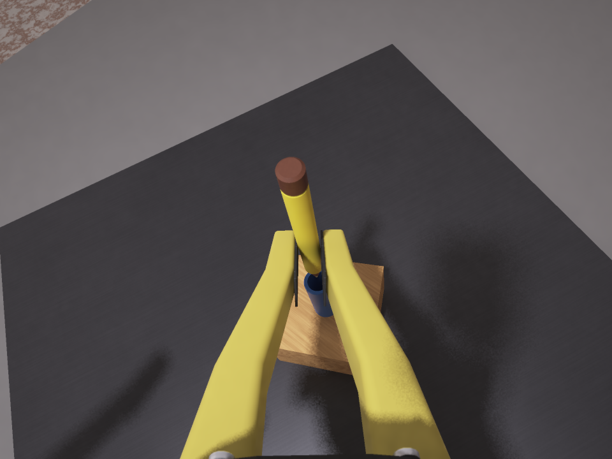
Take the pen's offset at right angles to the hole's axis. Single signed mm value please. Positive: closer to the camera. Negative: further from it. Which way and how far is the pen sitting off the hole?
-1.2
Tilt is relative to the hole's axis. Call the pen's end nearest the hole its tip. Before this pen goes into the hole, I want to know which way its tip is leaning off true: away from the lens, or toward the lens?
Away from the lens
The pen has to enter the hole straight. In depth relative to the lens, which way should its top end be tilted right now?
Away from the lens
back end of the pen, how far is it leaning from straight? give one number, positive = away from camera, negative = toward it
-5°
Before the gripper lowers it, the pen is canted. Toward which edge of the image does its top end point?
Right
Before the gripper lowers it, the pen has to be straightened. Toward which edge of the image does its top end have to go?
Left
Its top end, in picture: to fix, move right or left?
left
